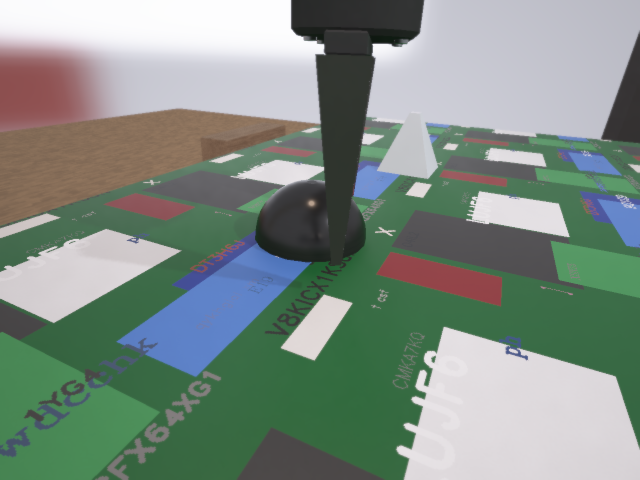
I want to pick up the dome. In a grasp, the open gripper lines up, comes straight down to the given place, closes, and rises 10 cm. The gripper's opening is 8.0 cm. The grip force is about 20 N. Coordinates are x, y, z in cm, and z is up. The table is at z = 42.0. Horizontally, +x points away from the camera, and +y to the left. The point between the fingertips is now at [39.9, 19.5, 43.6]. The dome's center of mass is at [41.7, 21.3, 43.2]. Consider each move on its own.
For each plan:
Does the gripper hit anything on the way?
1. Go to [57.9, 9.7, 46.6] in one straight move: Yes
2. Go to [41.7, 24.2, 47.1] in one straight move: No
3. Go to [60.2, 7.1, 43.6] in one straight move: Yes
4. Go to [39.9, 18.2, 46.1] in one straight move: No
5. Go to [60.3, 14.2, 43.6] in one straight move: Yes
